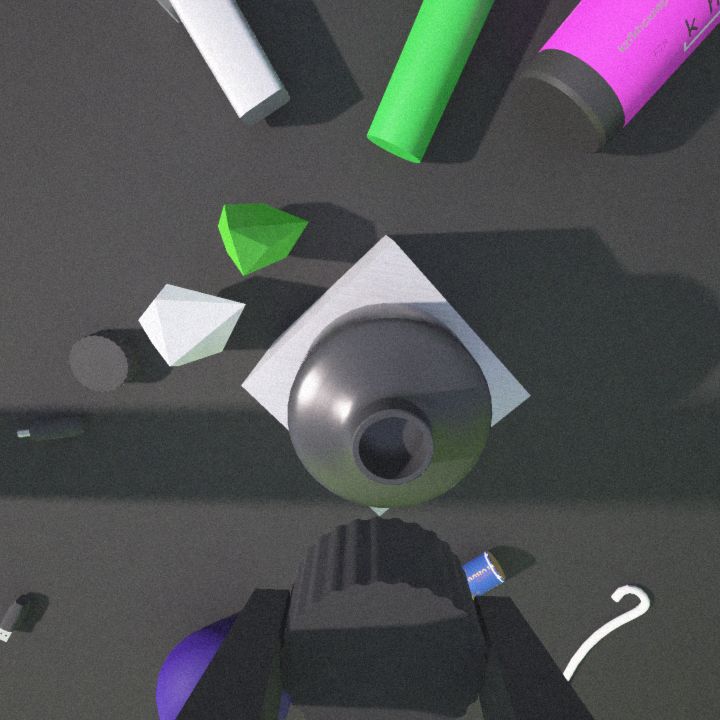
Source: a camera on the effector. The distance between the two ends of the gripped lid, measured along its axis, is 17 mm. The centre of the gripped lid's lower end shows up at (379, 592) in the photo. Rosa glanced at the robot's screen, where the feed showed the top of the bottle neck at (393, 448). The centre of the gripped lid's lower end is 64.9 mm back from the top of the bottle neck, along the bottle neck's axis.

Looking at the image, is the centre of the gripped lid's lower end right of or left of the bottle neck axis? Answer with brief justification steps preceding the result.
Leading end at (379, 592), bottle neck at (393, 448)
Gap along the axis ≈ 64.9 mm
Pushed straight on, it lands at (374, 443)
Its miss has a component of 18.2 px left
Scale that way ≈ 3.14 px/mm
Offset = 18.2 / 3.14 = 5.8 mm
=> left
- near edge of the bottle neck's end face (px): (390, 411)
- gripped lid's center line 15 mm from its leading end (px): (382, 659)
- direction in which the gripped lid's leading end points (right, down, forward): [0.01, -0.29, 0.96]
